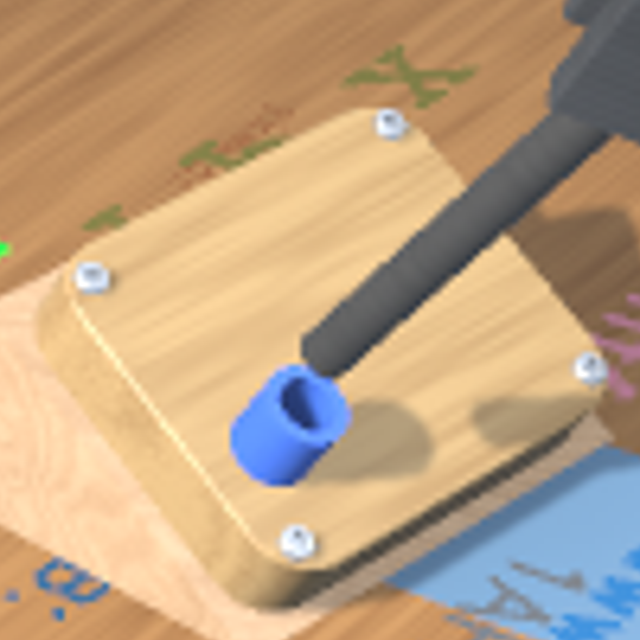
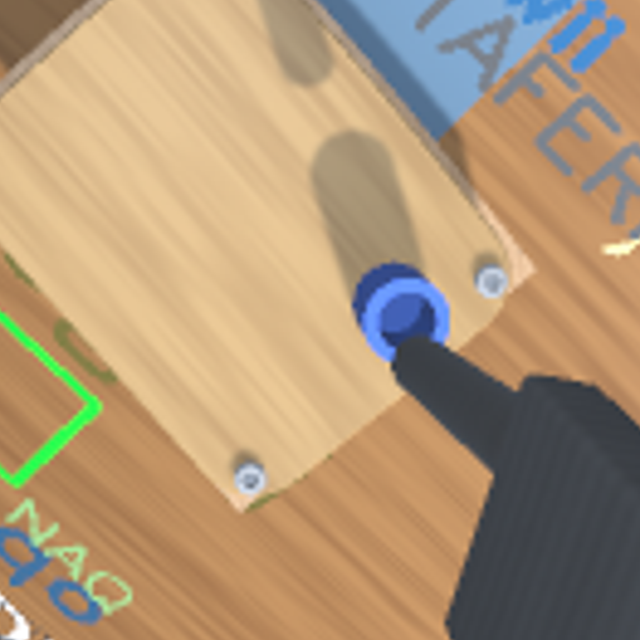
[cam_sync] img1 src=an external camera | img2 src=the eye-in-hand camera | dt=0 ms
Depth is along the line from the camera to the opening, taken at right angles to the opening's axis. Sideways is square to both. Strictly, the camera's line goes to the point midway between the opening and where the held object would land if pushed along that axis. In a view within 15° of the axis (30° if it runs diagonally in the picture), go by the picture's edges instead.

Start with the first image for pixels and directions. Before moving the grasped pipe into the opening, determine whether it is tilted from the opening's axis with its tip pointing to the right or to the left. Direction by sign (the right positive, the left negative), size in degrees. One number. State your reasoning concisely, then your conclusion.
Tip at (323, 355)
50 mm back along its center line: (518, 181)
If it were straight, that would be at (483, 166)
The difference has a component of 36.6 px to the right
At about 7.6 px/mm, that's 36.6 / 7.6 = 4.8 mm
Its tail end leans asin(4.8 / 50) = 6° that way, so its tip points to the left
Final answer: -6
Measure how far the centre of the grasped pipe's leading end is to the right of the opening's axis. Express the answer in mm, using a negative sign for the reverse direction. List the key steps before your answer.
Tip at (323, 355), opening at (307, 404)
Gap along the axis ≈ 12.2 mm
Pushed straight in, it lands at (287, 398)
Its miss has a component of 19.1 px to the left
Scale that way ≈ 6.98 px/mm
Offset = 19.1 / 6.98 = 2.7 mm
Final answer: -2.7
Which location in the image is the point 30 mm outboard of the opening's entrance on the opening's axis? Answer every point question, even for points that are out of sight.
(398, 298)
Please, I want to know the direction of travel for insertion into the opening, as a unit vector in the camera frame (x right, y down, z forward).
[-0.32, 0.57, 0.76]
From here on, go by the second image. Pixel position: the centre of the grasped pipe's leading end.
(419, 364)
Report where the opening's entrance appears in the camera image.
(407, 322)
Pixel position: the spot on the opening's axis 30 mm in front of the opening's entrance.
(449, 377)
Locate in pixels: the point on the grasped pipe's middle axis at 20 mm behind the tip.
(452, 389)
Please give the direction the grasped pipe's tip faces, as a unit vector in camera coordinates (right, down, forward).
[0.13, -0.08, 0.99]
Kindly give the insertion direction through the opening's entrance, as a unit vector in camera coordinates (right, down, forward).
[0.14, -0.18, 0.97]
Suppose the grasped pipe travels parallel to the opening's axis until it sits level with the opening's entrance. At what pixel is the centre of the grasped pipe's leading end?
(404, 342)
